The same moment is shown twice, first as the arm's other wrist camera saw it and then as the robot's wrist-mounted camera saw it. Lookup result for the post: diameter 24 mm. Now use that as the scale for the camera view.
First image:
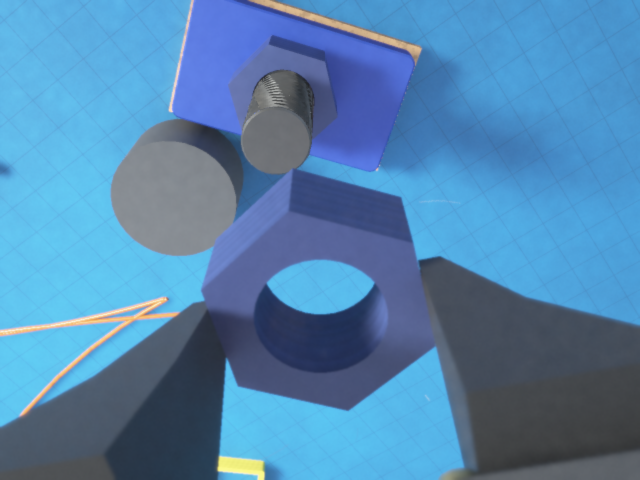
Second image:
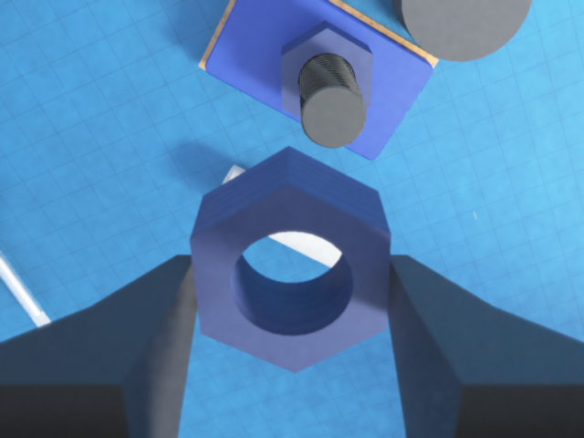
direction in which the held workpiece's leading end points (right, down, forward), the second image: [0.00, -0.45, 0.89]

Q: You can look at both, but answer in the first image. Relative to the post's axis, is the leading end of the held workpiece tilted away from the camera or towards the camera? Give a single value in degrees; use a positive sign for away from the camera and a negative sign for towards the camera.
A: 0
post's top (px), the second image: [333, 118]
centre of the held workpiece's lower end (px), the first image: [320, 264]
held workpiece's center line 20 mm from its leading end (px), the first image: [320, 317]
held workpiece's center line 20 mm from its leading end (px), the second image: [291, 285]
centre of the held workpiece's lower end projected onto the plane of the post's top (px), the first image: [320, 132]
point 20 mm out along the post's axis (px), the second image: [337, 137]
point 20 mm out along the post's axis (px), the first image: [272, 164]
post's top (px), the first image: [276, 142]

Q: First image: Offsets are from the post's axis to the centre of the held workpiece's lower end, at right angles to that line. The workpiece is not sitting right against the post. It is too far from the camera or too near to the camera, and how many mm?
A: Too near to the camera, by 4.6 mm.

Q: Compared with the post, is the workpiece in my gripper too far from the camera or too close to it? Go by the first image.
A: It's too close to the camera.
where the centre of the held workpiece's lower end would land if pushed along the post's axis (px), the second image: [291, 118]
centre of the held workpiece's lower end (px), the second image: [291, 237]

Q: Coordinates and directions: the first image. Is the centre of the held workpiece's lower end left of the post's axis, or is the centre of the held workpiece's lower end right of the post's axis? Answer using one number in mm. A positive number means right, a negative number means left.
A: 14.0

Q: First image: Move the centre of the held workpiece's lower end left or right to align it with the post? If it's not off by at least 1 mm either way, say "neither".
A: left
